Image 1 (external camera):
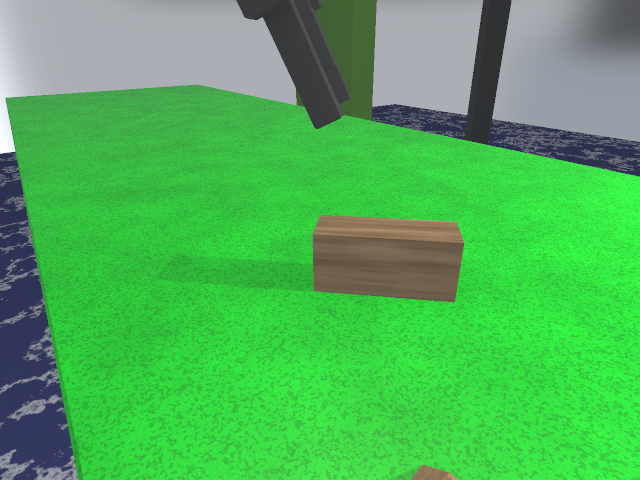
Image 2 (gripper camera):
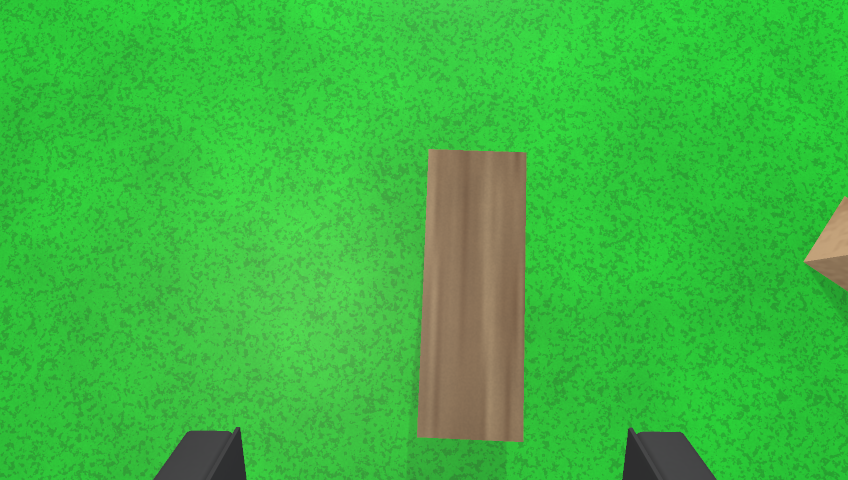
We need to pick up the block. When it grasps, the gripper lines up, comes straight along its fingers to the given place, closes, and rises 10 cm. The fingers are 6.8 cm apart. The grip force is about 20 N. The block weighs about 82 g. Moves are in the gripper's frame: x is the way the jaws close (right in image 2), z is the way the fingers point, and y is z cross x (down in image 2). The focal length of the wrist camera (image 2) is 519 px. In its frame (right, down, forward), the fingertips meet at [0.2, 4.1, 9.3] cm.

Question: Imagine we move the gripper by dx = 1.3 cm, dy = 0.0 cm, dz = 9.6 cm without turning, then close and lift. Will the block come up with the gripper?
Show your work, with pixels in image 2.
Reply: Open fingertips: [373, 277] and [564, 276]
Their height above the table: 2.9 cm
Way in: clear.
The fingers overlap it by 2.0 cm from their tips.
Width at the pads: 3.3 cm
Once gripped, the pads press on it head-on.
Weight: about 82 g
Center of mass: [469, 292]
The pads can hold that.
Answer: Yes.
